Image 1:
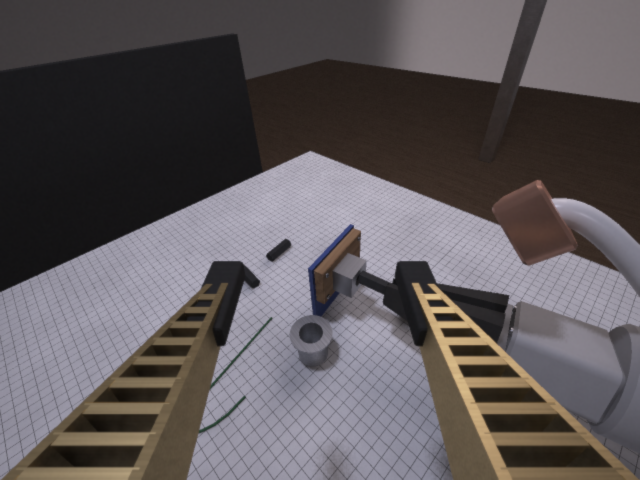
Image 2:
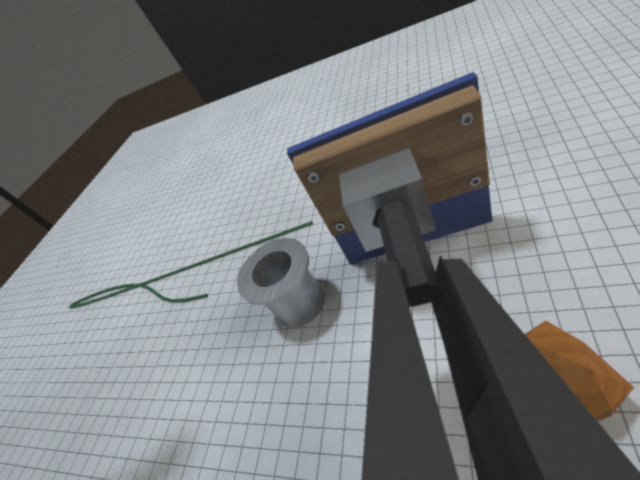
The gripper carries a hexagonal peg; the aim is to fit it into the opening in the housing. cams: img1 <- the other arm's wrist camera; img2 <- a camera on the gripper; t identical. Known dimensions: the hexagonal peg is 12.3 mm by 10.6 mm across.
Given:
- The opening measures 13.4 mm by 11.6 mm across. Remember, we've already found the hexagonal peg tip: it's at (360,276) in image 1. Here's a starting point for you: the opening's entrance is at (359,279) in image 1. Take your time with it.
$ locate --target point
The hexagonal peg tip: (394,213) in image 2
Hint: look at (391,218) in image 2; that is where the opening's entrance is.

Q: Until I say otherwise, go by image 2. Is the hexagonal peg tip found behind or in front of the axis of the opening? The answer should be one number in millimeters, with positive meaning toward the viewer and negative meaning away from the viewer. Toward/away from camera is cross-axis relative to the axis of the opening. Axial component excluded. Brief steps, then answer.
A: Image 2: tip at (394,213), opening at (391,218)
Image 1: tip at (360,276), opening at (359,279)
Let g be the gap along the axis, d the offset away from image 2's camera, and s the offset to the right in image 2
s ≈ 1.5 mm
In image 2 it looks -1.3 mm out along the axis: 0.69 g + 0.72 d - 0.01 s = -1.3
In image 1 it looks 0.3 mm out along the axis: 0.95 g + 0.22 d + 0.21 s = 0.3
Solving: g = 0.5 mm, d = -2.3 mm
So: 2.3
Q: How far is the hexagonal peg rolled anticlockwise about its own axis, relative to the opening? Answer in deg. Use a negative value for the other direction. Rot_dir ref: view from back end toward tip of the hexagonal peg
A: -2
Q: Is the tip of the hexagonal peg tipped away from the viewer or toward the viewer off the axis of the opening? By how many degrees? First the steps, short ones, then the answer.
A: Tip at (394,213)
30 mm back along its center line: (417,287)
If it were straight, that would be at (414,285)
The difference has a component of 3.0 px away from the viewer
At about 2.11 px/mm, that's 3.0 / 2.11 = 1.4 mm
Its back end leans asin(1.4 / 30) = 3° that way, so its tip points toward the viewer
So: 3° toward
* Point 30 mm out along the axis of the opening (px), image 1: (391,293)
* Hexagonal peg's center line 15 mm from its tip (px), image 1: (376,283)
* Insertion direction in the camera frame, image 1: [-0.83, -0.33, 0.46]
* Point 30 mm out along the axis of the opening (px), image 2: (410,289)
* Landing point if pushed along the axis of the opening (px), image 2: (394,212)
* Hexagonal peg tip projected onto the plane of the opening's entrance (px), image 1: (360,276)
